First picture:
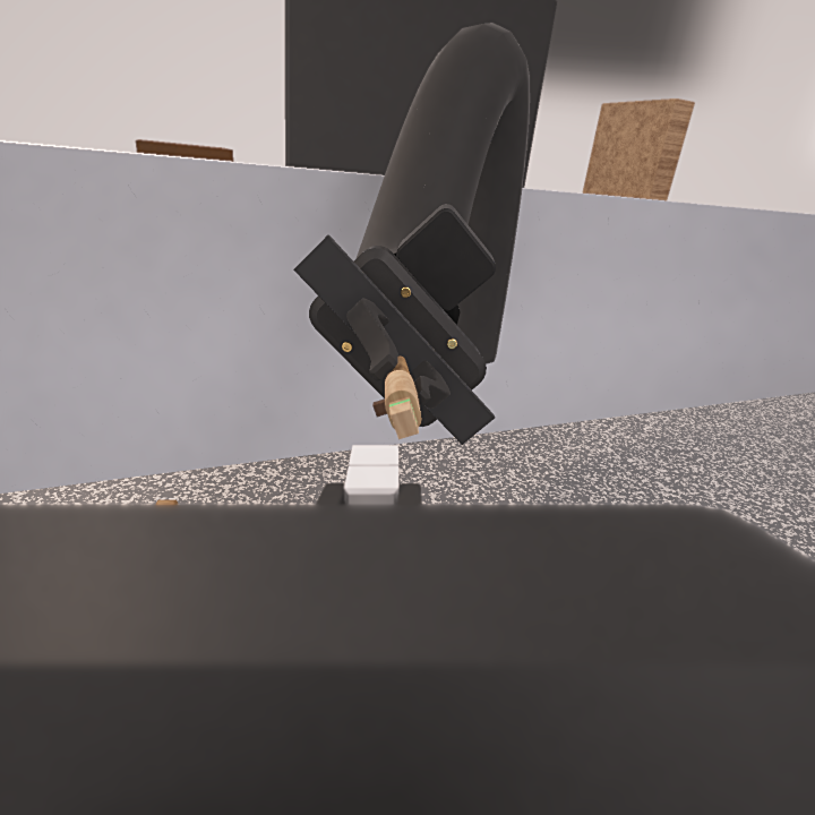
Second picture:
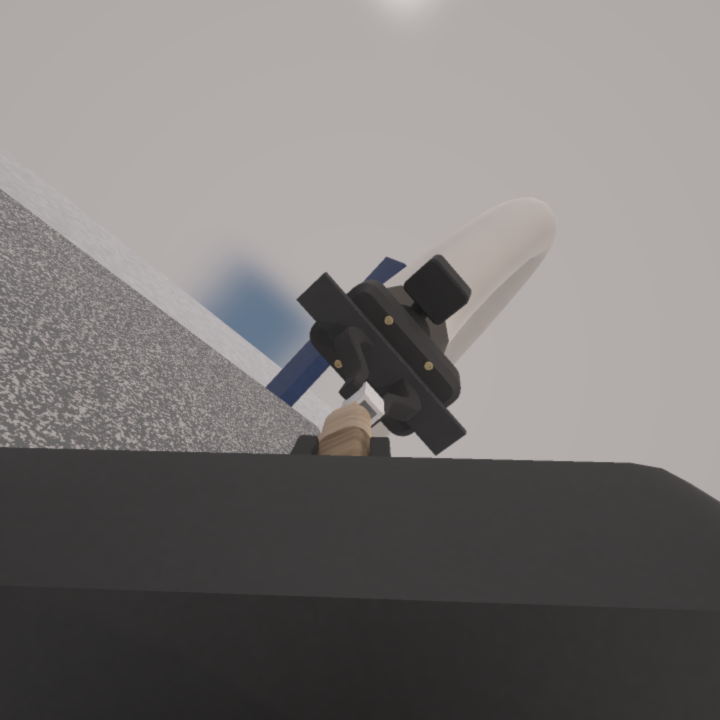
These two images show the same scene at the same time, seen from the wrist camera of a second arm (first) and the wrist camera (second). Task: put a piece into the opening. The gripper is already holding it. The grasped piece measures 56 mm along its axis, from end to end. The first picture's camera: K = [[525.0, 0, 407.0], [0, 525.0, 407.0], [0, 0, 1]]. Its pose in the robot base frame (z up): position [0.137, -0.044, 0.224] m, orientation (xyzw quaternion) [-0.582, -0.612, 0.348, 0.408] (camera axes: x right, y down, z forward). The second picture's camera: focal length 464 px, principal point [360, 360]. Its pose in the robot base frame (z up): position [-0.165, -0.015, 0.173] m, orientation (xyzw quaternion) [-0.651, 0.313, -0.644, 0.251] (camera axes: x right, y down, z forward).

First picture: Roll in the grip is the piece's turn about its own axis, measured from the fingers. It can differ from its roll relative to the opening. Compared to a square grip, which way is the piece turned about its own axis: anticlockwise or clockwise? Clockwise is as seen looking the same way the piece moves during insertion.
Anticlockwise

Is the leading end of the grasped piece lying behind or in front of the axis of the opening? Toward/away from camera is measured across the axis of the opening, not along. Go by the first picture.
In front

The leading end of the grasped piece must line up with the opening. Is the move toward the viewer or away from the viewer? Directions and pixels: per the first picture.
Away

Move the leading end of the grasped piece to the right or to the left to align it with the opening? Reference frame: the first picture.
Left

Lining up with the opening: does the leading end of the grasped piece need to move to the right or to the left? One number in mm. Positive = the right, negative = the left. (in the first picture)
-8

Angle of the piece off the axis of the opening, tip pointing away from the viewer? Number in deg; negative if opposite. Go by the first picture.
1

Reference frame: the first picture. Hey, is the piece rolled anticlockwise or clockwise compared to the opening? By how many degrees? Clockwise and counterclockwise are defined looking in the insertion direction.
Clockwise, 17°

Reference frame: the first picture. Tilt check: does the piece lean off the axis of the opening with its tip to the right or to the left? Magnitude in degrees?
Right, 1°

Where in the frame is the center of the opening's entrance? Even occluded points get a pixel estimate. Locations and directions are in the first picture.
[375, 469]

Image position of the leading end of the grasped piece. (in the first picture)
[404, 424]

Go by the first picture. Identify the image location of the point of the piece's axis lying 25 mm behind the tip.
[401, 397]

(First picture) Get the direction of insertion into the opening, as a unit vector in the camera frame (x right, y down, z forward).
[0.02, 0.34, -0.94]

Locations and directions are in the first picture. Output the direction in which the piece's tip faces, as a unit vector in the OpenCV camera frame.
[0.04, 0.35, -0.93]

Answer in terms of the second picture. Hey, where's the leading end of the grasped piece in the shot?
[348, 414]

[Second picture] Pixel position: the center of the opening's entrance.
[361, 415]

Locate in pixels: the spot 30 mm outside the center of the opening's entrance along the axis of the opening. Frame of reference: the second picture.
[358, 438]

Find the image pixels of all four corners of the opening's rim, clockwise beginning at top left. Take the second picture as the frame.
[345, 416], [364, 399], [377, 413], [358, 430]

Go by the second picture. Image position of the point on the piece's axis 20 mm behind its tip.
[346, 432]

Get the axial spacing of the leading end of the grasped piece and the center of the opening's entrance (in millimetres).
26 mm

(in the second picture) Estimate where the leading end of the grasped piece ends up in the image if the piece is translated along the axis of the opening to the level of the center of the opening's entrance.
[352, 396]

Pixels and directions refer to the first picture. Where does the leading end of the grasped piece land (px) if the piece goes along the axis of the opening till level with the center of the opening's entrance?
[405, 461]

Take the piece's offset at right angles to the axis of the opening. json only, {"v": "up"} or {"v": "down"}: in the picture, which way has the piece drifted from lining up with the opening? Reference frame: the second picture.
{"v": "up"}

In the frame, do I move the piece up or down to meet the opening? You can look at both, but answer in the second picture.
down
